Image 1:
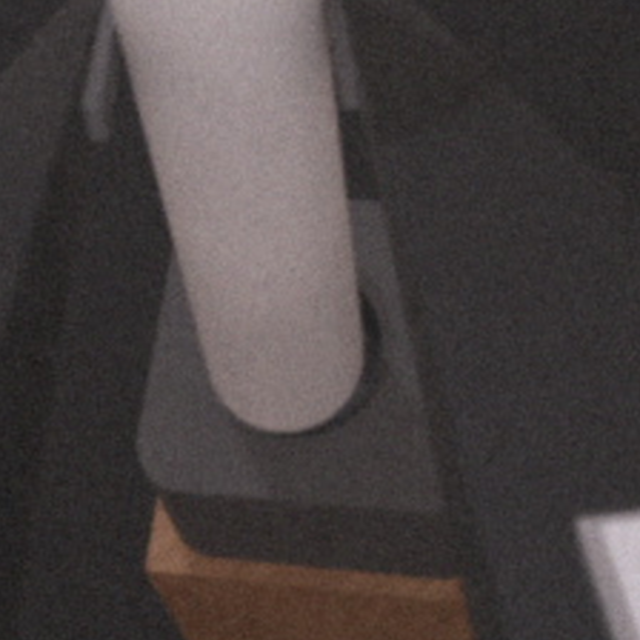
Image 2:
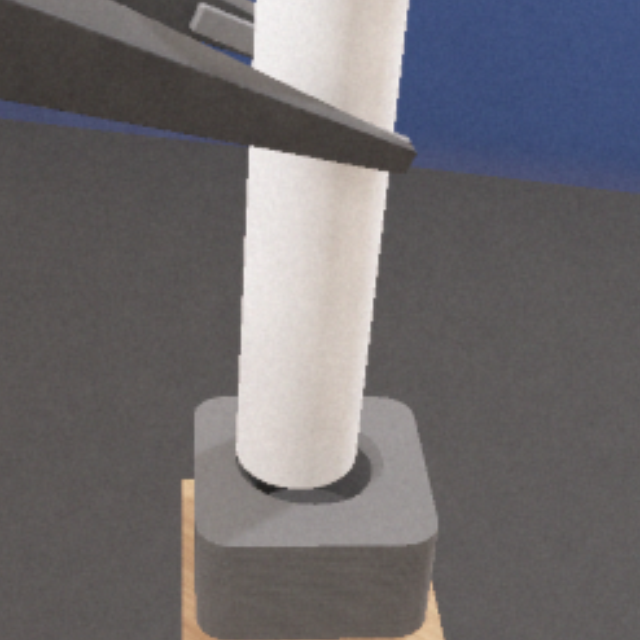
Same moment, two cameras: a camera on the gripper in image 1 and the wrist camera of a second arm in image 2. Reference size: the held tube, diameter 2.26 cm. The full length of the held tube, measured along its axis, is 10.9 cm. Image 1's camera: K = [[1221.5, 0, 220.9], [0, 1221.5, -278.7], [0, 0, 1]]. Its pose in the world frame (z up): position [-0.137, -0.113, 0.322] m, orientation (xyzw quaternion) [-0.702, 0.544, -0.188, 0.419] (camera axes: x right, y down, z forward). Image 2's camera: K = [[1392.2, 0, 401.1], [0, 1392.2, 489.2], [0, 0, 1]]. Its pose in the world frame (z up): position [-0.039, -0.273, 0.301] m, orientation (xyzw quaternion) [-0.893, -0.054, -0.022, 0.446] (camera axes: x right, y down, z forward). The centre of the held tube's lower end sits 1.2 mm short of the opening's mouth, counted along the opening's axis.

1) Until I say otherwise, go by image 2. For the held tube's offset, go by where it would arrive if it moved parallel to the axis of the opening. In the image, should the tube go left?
No

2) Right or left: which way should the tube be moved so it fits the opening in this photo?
right

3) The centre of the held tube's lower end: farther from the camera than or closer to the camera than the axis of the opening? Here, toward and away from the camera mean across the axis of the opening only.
farther

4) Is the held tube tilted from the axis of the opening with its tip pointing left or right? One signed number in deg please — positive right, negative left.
-1

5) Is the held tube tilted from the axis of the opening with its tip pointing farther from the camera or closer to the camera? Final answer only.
farther
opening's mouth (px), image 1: (298, 335)
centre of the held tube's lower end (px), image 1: (284, 349)
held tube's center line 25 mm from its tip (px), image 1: (266, 252)
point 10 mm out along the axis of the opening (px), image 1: (287, 300)
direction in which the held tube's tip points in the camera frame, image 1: [0.13, 0.81, 0.58]
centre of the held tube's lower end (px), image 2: (296, 449)
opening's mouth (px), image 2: (310, 459)
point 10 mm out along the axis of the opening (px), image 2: (312, 415)
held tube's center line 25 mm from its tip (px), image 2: (304, 340)
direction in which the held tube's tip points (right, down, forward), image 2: [-0.11, 0.75, 0.65]
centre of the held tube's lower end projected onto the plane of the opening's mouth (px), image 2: (295, 454)
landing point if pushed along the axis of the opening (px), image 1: (286, 353)

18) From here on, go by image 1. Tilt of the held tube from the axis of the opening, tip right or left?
left

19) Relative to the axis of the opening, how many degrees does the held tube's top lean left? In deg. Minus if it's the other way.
-4
